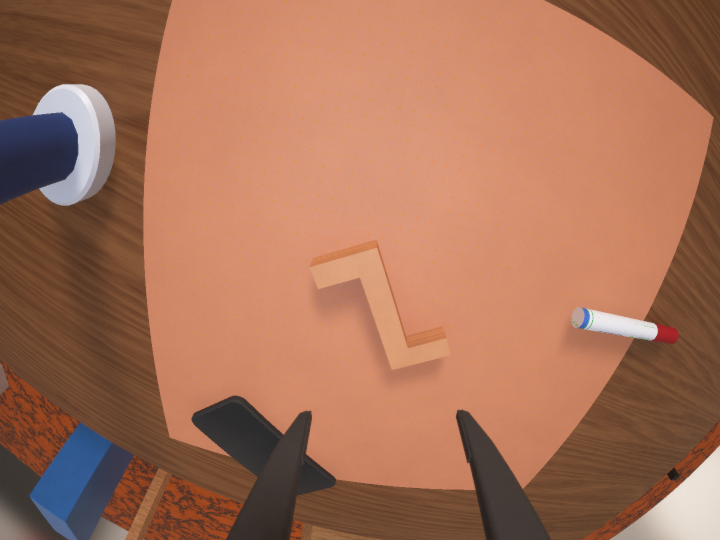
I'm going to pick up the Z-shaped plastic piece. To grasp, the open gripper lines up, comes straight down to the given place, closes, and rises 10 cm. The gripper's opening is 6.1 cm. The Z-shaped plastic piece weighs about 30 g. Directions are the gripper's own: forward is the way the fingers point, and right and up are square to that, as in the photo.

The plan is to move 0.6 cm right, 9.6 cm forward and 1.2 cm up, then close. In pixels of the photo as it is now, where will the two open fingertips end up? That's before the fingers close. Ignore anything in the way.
(341, 288) and (436, 288)

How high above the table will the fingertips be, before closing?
0.8 cm

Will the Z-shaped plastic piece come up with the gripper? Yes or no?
Yes

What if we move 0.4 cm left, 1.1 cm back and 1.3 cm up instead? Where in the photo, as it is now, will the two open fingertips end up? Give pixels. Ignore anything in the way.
(294, 411) and (457, 411)

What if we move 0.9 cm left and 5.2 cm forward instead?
(308, 343) and (421, 343)

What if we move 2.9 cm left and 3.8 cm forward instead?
(266, 357) and (385, 360)

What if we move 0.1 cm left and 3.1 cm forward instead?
(318, 367) and (442, 367)
